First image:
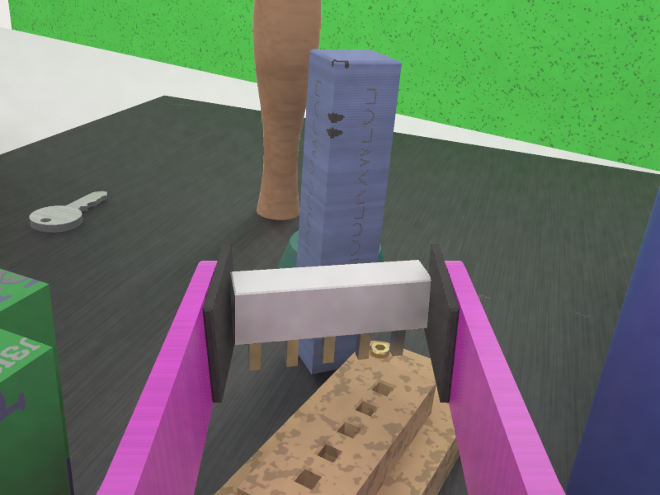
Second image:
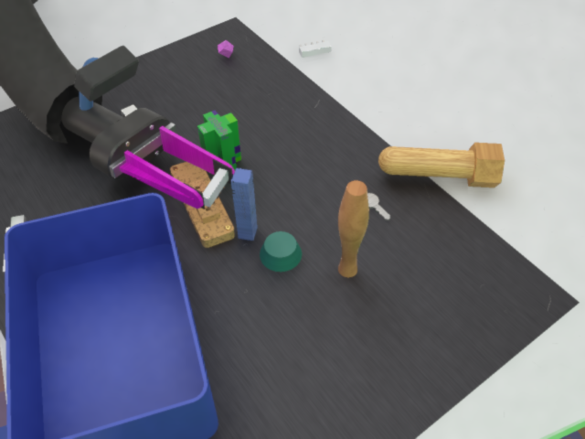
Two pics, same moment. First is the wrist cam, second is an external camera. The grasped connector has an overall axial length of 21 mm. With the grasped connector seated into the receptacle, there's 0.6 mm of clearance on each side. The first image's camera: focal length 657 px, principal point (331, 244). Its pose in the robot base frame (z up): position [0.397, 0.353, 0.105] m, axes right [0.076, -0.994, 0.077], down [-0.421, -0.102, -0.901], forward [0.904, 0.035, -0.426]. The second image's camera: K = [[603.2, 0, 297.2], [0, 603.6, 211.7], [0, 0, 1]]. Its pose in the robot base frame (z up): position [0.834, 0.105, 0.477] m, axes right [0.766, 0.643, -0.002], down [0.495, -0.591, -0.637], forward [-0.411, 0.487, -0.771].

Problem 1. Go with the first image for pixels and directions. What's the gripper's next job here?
Twist the grasped connector 47° counterclockwise, as seen from its tail end. Shift the grasped connector 6 mm right and 15 mm towards the camera. Then guide it straight in.
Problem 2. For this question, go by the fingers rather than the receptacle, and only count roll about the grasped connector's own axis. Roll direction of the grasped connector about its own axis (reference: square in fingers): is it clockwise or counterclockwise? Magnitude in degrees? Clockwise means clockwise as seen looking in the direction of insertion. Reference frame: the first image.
14° counterclockwise
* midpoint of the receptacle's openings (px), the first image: (349, 428)
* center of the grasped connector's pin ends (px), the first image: (326, 359)
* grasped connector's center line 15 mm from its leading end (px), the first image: (331, 301)
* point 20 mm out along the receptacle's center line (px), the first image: (358, 345)
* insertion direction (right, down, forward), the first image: [-0.08, 0.90, 0.43]
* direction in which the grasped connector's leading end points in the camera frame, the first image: [-0.06, 0.89, 0.45]
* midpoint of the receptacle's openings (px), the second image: (202, 198)
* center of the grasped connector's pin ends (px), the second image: (216, 197)
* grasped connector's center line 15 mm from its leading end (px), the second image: (214, 187)
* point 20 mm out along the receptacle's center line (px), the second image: (200, 184)
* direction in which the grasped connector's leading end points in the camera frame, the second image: [0.02, 0.66, 0.75]
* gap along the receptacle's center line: 6 mm
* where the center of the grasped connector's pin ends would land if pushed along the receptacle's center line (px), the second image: (217, 201)
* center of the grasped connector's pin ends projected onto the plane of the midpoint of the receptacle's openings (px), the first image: (325, 380)
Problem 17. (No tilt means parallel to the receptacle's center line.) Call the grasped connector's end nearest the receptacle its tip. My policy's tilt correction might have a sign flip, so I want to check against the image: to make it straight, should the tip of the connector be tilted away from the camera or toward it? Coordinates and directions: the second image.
The tip should be tilted away from the camera.
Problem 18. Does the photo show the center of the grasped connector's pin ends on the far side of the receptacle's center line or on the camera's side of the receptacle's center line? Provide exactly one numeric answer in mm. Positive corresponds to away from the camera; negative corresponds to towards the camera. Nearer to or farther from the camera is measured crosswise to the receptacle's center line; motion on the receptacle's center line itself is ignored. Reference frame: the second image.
-8
